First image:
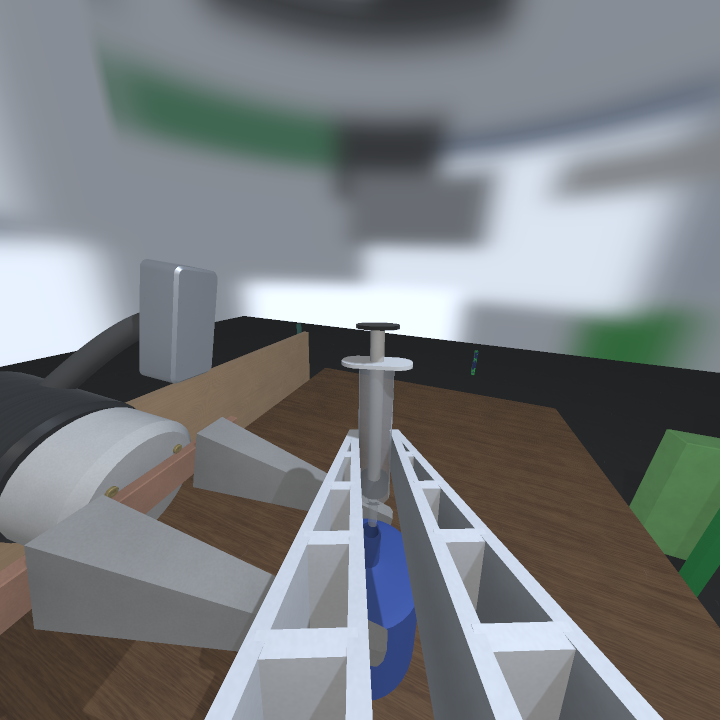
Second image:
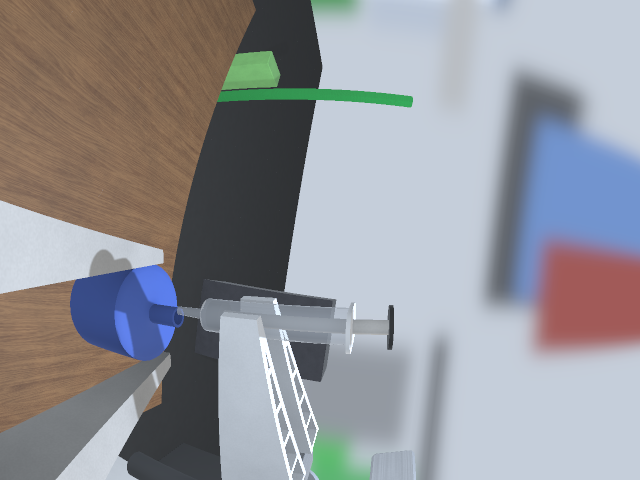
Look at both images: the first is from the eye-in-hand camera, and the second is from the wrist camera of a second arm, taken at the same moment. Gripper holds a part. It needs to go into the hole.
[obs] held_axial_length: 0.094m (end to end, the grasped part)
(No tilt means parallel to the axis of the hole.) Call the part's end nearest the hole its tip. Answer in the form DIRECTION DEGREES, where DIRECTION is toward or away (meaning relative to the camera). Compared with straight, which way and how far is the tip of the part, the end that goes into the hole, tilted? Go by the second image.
away 2

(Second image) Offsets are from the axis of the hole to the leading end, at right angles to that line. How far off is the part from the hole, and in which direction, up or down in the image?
3.3 mm up
